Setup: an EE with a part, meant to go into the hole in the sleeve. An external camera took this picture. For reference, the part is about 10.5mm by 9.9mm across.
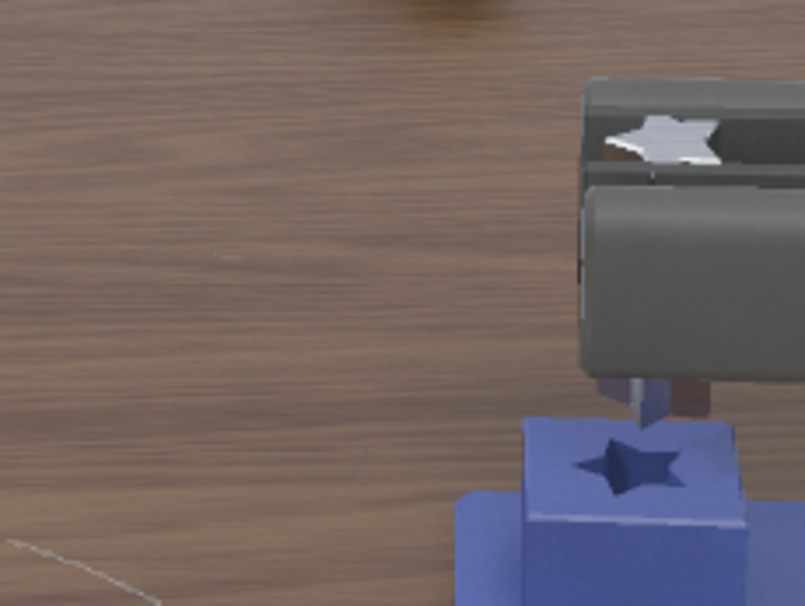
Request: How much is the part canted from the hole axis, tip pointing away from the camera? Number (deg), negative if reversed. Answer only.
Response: 12
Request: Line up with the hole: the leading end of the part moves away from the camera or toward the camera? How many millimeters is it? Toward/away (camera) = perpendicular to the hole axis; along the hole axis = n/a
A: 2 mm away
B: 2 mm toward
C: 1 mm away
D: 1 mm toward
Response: A
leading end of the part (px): (657, 396)
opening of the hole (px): (632, 467)
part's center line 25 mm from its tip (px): (667, 176)
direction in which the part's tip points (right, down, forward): [0.10, 0.83, 0.55]
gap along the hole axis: 9 mm
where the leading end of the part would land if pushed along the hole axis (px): (654, 480)
